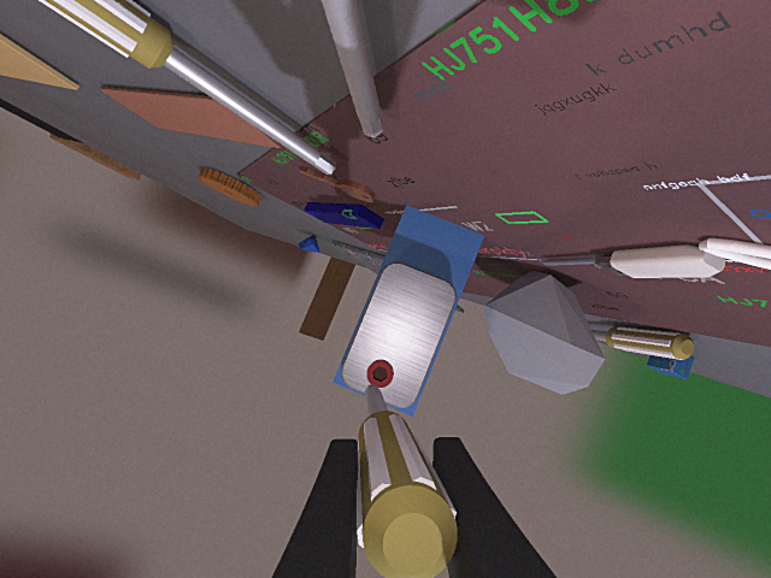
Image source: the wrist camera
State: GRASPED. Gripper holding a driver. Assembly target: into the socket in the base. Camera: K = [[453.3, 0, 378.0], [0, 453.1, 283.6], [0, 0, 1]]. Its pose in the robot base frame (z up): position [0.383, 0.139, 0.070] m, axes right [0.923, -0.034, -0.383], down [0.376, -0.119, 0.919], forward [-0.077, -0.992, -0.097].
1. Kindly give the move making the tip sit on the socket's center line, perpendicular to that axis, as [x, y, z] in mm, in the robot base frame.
[0.3, 0.0, -8.1]
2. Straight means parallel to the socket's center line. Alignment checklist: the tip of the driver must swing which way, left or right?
right
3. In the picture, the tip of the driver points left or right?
left
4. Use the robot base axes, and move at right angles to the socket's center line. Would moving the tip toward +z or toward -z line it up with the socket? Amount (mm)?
-z, 8 mm
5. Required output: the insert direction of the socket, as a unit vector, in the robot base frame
[0.00, -1.00, 0.00]
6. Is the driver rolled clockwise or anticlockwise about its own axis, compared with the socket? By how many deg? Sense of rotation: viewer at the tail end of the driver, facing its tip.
anticlockwise, 23 deg
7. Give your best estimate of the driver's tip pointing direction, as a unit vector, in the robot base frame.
[-0.10, -0.99, -0.01]
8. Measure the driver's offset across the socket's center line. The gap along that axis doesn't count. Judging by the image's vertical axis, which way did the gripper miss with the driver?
Down
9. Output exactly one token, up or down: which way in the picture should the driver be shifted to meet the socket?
up
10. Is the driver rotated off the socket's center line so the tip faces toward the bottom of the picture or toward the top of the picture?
up
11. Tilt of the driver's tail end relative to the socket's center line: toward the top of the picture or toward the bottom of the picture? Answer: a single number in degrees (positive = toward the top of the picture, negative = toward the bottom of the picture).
-3
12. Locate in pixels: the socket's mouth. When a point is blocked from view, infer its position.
(380, 374)
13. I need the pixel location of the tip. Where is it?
(372, 391)
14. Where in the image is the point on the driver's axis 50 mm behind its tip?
(378, 414)
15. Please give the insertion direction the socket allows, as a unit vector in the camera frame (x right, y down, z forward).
[0.03, 0.12, 0.99]
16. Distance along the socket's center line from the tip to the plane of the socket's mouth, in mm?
Unclear when looking along the axis: about 0 to 15 mm. A look from the side would settle it.
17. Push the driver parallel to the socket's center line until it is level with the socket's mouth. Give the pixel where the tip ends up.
(373, 389)
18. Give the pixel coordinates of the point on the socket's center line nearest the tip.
(379, 375)
